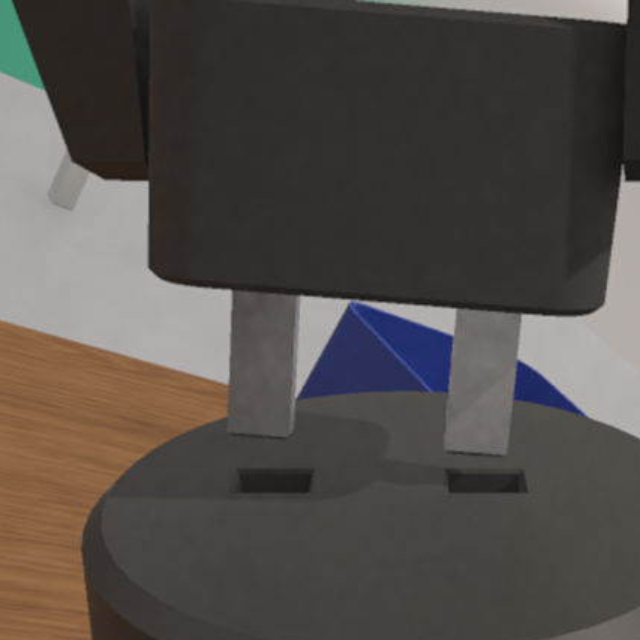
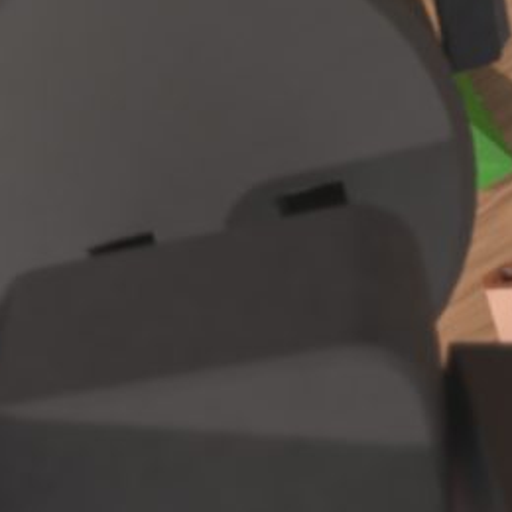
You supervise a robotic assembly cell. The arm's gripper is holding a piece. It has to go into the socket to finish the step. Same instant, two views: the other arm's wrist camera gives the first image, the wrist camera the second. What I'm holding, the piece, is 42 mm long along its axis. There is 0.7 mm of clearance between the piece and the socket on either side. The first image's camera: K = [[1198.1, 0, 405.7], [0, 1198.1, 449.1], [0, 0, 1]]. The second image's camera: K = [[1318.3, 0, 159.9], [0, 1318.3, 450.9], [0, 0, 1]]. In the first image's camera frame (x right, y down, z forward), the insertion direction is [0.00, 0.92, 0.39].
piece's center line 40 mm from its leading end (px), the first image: (397, 30)

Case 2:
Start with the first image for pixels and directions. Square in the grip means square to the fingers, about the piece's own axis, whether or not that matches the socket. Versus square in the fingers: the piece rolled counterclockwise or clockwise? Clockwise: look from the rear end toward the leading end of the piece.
counterclockwise

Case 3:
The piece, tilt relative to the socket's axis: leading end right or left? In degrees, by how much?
left, 5°

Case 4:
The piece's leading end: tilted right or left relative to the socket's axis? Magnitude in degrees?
left, 5°
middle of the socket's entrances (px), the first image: (379, 480)

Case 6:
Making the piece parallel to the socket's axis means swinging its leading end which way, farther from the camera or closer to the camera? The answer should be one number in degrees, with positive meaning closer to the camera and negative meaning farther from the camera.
-4

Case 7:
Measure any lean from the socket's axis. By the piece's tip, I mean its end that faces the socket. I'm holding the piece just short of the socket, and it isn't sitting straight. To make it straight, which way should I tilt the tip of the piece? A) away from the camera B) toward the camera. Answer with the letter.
A
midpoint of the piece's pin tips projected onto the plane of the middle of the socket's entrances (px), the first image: (368, 480)
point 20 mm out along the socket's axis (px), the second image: (213, 317)
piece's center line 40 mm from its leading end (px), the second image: (193, 479)
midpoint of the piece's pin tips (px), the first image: (367, 442)
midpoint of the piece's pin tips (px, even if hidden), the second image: (228, 250)
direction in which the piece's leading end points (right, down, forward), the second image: [0.12, -0.61, 0.78]
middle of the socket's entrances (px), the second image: (219, 237)
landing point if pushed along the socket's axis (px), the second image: (229, 235)

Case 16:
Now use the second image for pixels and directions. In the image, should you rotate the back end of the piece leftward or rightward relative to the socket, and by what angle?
Rightward, 3°

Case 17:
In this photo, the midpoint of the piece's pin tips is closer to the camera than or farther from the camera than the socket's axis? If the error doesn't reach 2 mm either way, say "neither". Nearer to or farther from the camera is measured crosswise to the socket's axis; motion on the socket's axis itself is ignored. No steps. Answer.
neither

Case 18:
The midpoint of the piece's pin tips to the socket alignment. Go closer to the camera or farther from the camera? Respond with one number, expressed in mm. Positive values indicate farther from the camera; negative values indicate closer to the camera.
0.3
